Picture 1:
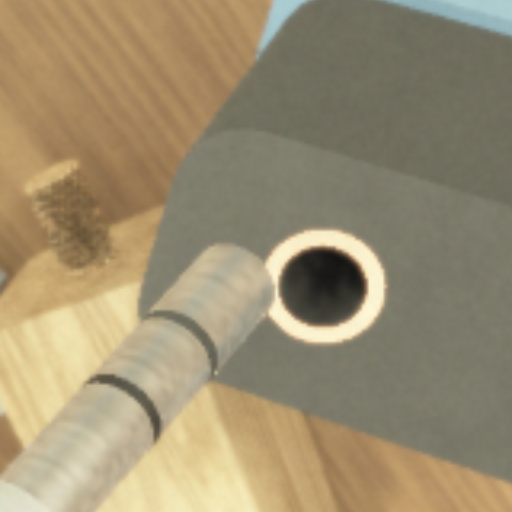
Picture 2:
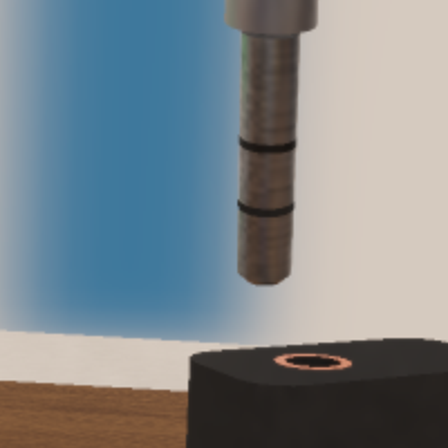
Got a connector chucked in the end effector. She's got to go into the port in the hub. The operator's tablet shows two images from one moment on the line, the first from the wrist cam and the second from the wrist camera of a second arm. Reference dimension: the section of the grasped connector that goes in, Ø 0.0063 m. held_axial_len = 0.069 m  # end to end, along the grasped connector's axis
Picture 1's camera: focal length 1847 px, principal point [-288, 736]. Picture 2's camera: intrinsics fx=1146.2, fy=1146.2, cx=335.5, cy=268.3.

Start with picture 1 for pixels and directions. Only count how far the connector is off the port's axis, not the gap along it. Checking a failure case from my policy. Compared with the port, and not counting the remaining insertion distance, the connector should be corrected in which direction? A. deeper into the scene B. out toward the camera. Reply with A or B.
A
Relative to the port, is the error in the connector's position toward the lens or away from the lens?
Toward the lens
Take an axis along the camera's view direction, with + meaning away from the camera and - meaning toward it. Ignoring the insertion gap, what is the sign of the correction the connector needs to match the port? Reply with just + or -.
+
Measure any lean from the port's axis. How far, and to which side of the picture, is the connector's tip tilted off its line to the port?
8° to the right
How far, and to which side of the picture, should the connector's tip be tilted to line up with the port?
8° to the left
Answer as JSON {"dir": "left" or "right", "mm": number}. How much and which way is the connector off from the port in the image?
{"dir": "left", "mm": 5.6}
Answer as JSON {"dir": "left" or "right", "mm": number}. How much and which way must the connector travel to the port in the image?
{"dir": "right", "mm": 5.6}
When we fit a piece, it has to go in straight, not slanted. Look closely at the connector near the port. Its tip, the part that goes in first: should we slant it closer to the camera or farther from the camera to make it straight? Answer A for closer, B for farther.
B
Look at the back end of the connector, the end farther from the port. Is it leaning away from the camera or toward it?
Away
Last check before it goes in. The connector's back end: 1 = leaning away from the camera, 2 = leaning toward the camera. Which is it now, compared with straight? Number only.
1
